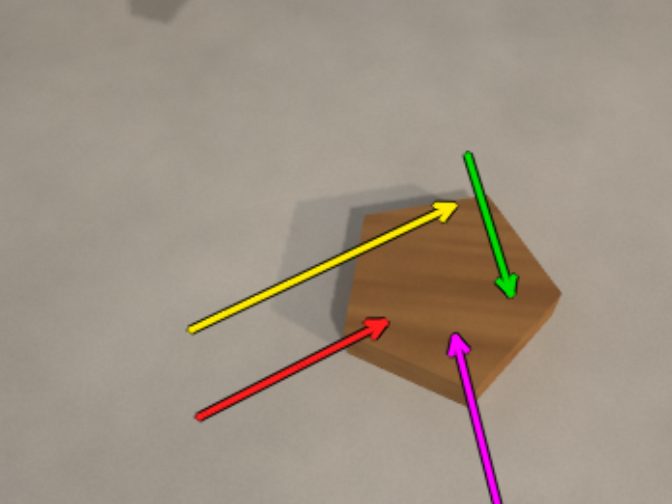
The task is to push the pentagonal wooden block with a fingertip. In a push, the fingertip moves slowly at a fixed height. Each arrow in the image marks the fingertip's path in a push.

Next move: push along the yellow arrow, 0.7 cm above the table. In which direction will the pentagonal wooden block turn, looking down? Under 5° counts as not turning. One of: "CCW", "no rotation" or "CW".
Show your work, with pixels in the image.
The push goes from (191, 329) to (453, 205).
In the image, it goes mostly right.
The center of mass is at (444, 292).
The push's line passes above the center of mass.
Pushing right, above the center of mass, turns it clockwise.
Answer: CW
